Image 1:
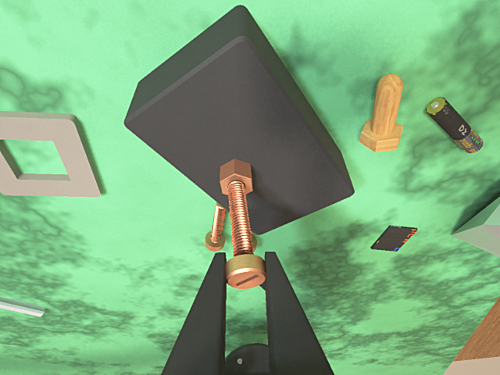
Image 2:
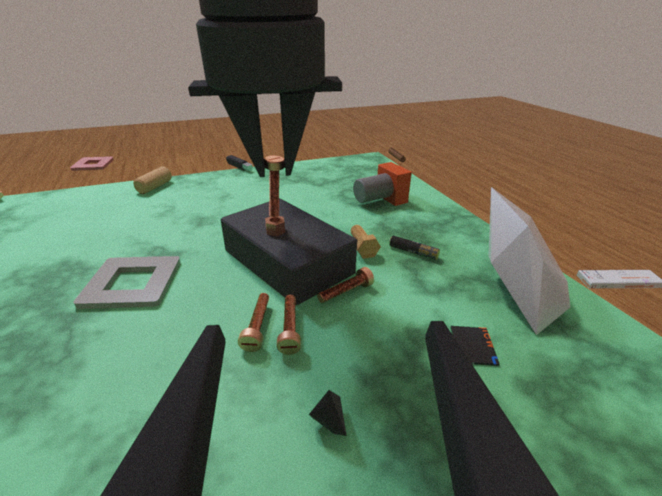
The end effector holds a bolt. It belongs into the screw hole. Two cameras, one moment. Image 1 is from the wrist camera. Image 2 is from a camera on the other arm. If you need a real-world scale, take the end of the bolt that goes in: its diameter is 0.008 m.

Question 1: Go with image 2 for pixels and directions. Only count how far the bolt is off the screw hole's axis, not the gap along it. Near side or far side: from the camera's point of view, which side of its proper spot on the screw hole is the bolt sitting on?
Far side

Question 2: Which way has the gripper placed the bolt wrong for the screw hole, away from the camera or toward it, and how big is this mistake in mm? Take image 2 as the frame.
Away from the camera, 3 mm.

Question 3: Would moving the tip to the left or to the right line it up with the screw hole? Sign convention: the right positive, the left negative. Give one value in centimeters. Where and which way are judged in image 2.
0.0

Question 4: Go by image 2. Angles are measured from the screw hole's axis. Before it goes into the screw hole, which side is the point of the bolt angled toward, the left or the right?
It's angled toward the left.

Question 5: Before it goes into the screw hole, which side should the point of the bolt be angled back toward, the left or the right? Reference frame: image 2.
It should be angled back toward the right.
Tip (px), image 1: (235, 186)
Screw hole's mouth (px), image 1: (236, 186)
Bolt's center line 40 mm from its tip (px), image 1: (244, 263)
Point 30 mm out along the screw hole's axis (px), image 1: (237, 240)
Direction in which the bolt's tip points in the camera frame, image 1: [-0.11, -0.73, 0.67]
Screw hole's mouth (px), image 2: (274, 219)
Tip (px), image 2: (274, 215)
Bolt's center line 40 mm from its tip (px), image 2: (274, 167)
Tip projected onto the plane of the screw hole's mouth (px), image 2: (274, 218)
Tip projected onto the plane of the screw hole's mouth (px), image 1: (235, 182)

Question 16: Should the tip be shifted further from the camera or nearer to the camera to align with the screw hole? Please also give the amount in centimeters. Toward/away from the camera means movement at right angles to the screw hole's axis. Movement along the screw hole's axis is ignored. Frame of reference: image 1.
Further, 0.3 cm

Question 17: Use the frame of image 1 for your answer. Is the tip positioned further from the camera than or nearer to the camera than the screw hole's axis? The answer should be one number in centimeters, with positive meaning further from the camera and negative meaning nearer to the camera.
-0.3
